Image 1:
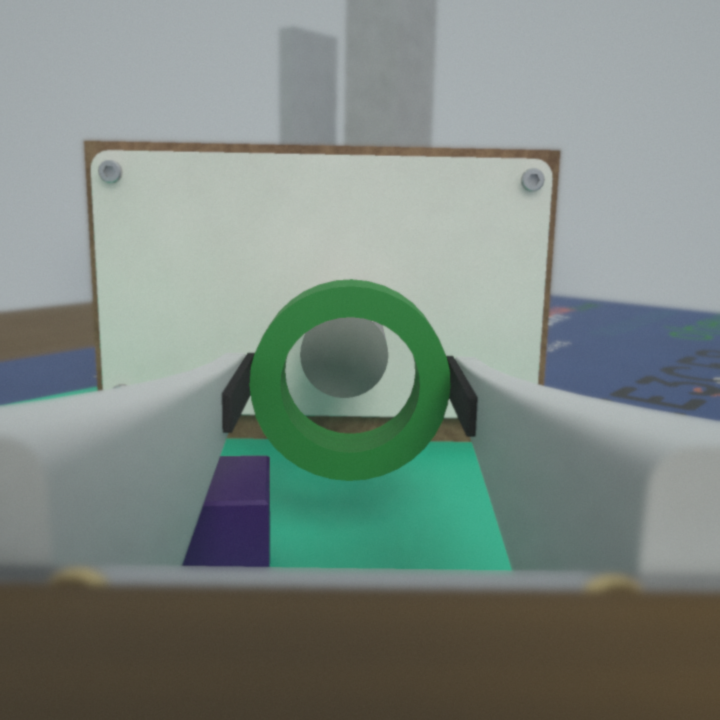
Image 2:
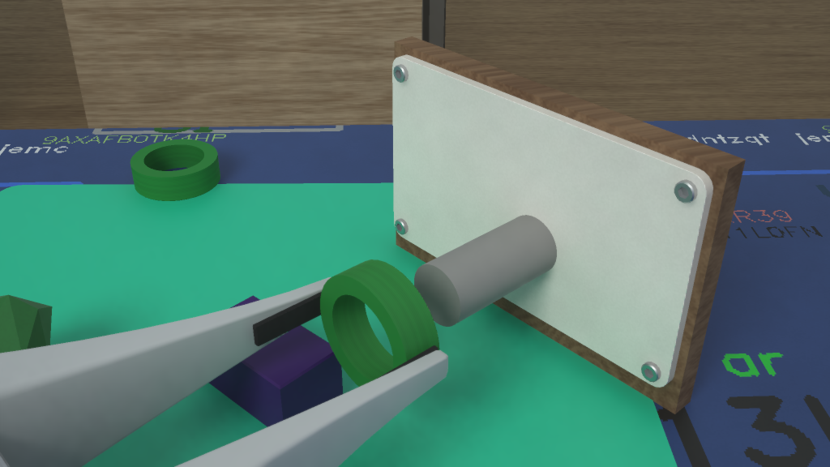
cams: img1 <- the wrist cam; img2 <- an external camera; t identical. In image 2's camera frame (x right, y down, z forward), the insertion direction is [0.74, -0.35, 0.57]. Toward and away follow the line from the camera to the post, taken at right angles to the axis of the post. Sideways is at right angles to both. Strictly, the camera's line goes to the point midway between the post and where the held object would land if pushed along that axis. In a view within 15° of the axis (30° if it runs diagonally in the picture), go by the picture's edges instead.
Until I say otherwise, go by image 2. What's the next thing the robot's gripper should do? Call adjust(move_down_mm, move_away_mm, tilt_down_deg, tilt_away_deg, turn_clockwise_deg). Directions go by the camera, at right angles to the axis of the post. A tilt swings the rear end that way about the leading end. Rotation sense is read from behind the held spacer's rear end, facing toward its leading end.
adjust(-0.7, 1.3, 0, 0, 0)
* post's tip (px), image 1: (344, 355)
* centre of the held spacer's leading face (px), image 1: (350, 371)
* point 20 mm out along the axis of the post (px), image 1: (343, 376)
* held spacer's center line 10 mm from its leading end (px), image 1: (350, 384)
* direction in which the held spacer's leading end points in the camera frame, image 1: [-0.01, -0.22, 0.98]
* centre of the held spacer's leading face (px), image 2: (394, 321)
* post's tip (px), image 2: (436, 295)
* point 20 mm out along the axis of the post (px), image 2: (385, 323)
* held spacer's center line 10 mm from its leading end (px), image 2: (366, 336)
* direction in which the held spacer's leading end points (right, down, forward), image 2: [0.74, -0.35, 0.58]
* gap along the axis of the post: 1.80 cm
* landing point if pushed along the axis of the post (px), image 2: (440, 296)
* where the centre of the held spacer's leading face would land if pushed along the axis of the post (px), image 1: (350, 353)
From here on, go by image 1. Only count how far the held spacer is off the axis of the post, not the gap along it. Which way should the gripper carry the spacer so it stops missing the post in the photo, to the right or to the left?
It should carry it to the left.
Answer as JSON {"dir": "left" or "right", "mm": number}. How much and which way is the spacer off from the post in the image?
{"dir": "right", "mm": 1.4}
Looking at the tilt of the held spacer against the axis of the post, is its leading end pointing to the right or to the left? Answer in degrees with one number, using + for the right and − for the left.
0
